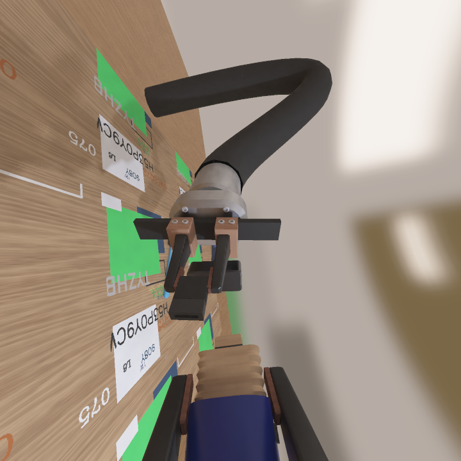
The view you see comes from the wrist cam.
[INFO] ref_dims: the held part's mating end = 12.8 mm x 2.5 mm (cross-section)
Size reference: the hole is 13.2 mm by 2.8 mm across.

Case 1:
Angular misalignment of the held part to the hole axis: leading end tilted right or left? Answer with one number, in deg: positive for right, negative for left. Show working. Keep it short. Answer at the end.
Leading end at (228, 336)
30 mm back along its center line: (231, 426)
If it were straight, that would be at (224, 426)
The difference has a component of 8.1 px right
At about 2.81 px/mm, that's 8.1 / 2.81 = 2.9 mm
Its back end leans asin(2.9 / 30) = 6° that way, so its leading end points left
So: -6
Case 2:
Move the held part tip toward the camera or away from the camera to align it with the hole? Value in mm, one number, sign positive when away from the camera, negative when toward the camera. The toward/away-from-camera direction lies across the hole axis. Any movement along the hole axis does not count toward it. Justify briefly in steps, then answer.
Leading end at (228, 336), hole at (186, 316)
Gap along the axis ≈ 9.2 mm
Pushed straight in, it lands at (229, 317)
Its miss has a component of 4.1 px toward the camera
Scale that way ≈ 0.99 px/mm
Offset = 4.1 / 0.99 = 4.1 mm
So: 4.1
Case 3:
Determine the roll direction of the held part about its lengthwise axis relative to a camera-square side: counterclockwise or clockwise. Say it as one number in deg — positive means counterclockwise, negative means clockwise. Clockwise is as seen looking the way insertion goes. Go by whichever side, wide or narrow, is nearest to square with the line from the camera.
10
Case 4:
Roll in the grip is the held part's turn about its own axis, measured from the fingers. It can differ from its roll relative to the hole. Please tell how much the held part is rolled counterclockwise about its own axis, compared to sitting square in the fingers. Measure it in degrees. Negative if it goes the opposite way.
10
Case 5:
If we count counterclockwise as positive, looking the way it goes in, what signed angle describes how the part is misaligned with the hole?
10°
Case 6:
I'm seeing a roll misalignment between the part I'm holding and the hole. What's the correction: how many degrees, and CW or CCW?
10° CW
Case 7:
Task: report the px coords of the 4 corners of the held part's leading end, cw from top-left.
(215, 336), (240, 333), (241, 335), (216, 338)
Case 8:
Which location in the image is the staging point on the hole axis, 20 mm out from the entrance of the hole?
(175, 360)
